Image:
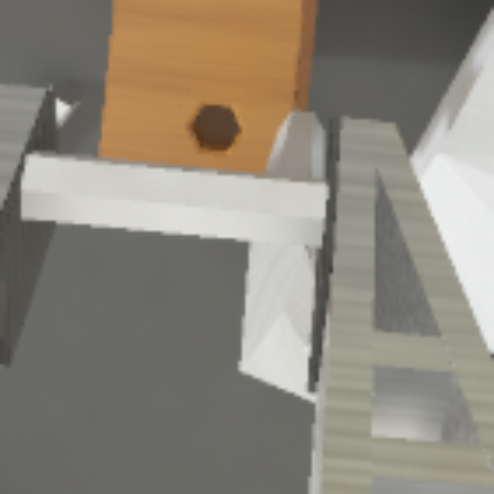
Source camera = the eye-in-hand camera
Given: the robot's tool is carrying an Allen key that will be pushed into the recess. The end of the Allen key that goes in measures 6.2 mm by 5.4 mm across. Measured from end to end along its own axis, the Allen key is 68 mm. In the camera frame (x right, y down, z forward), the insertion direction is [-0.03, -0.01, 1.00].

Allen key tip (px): [301, 130]
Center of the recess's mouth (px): [215, 128]
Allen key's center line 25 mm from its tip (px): [298, 153]
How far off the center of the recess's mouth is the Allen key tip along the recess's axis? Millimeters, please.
Hard to tell from nearly end-on: roughly 0 to 10 mm. A look from the side would settle it.
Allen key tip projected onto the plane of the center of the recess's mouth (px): [301, 130]
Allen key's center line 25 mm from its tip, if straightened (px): [299, 155]
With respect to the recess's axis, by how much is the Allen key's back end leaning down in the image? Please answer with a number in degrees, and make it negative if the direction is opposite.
-1
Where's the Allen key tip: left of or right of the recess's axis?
Right
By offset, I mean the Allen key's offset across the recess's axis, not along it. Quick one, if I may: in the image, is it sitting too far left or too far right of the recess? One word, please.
right
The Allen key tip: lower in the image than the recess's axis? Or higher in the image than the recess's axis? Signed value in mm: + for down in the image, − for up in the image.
0.4
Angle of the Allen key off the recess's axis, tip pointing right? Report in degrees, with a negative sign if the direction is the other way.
0
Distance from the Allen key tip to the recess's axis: 11.8 mm
